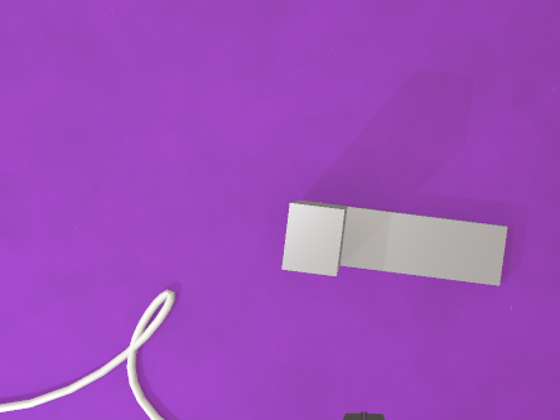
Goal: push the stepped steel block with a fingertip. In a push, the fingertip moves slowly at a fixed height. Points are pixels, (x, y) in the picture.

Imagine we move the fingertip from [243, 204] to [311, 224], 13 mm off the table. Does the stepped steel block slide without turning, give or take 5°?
Yes
